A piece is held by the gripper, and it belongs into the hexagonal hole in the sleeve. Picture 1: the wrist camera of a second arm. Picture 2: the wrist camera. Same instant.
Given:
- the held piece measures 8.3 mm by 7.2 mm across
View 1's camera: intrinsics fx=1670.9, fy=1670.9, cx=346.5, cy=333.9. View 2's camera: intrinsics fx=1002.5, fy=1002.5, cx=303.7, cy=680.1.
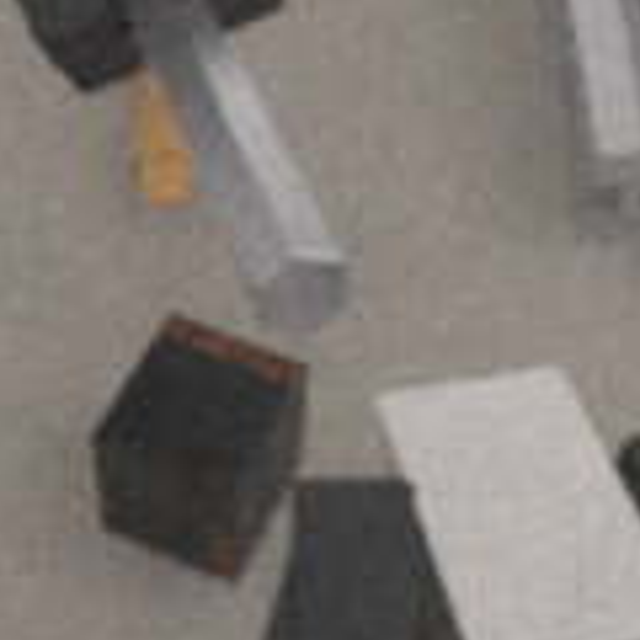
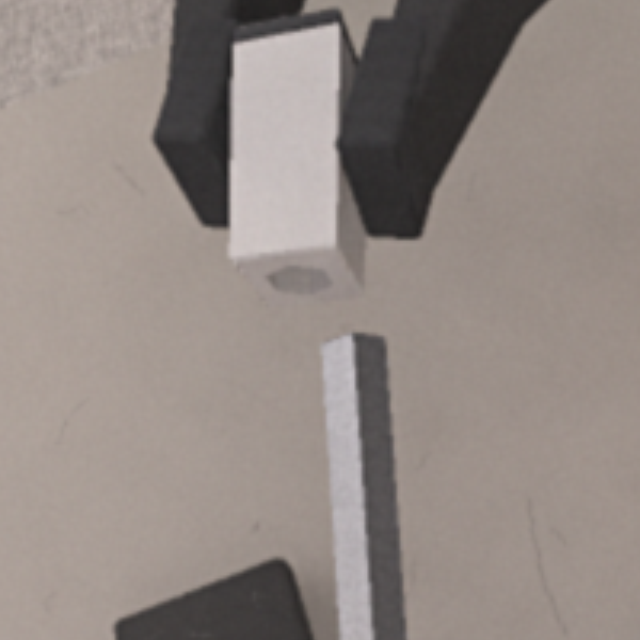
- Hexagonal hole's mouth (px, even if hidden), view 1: (465, 456)
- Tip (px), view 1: (305, 295)
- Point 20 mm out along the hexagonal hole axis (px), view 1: (401, 303)
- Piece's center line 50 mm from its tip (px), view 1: (167, 14)
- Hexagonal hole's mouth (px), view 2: (299, 280)
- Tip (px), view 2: (354, 346)
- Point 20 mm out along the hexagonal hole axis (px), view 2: (297, 440)
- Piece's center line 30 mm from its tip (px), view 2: (372, 608)
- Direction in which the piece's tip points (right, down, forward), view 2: [-0.06, -0.99, 0.09]
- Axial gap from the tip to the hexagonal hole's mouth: 12.0 mm
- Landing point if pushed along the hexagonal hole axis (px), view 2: (356, 242)
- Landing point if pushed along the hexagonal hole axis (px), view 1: (337, 391)

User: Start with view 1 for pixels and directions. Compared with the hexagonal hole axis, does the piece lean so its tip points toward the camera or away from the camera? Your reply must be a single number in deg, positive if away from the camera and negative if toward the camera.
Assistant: 2

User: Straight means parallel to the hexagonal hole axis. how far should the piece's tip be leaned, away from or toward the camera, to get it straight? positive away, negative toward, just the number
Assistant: -2°

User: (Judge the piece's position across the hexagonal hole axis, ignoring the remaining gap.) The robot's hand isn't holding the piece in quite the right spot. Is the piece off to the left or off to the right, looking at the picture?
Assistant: It's off to the left.

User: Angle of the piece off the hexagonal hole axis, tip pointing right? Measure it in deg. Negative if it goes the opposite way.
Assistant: 4

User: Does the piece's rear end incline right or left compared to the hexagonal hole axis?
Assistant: Left

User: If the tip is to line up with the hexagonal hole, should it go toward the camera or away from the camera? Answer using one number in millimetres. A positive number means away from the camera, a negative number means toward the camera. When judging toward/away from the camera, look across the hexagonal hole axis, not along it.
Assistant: 9.8

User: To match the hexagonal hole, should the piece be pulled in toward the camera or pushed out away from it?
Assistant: Pushed out

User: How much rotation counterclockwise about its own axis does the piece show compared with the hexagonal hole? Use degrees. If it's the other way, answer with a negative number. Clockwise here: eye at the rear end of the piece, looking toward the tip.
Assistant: -10

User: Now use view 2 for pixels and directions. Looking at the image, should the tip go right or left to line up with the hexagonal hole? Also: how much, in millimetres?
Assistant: Left, 6.6 mm

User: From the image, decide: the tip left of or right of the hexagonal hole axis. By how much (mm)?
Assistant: Right, 6.6 mm

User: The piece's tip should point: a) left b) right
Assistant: b

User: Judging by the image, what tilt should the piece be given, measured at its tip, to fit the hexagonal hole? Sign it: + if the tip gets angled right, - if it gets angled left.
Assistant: 4°
